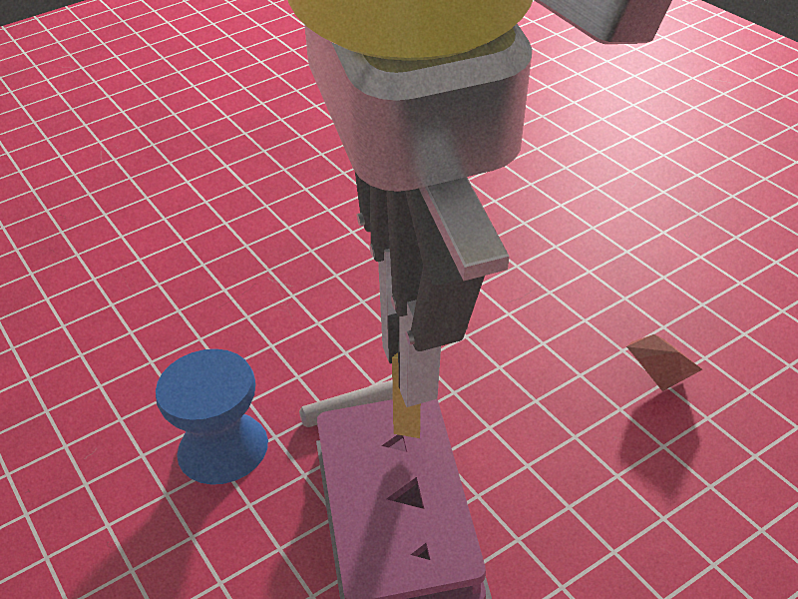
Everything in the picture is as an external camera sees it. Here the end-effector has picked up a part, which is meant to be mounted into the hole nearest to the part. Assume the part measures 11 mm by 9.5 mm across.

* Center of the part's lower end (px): (408, 430)
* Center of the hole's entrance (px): (396, 443)
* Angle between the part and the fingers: 0 degrees
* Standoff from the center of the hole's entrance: 7 mm
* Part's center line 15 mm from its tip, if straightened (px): (406, 405)
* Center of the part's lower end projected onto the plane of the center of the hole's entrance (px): (409, 440)
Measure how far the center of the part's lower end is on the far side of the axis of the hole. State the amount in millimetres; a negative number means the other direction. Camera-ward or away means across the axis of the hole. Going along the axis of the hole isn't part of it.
1
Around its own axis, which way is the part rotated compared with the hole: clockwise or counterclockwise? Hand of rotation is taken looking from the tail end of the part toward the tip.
Counterclockwise
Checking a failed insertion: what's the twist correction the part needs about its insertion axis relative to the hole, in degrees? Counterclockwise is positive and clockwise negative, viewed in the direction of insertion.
-7°
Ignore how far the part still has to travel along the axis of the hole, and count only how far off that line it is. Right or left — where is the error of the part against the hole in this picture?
Right
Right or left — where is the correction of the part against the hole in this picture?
Left
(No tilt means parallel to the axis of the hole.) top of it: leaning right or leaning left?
right
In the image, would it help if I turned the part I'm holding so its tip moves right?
Yes
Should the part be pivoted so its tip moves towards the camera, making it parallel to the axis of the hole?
Yes
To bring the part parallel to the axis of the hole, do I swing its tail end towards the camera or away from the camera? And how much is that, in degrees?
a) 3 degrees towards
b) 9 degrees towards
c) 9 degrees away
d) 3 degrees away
c
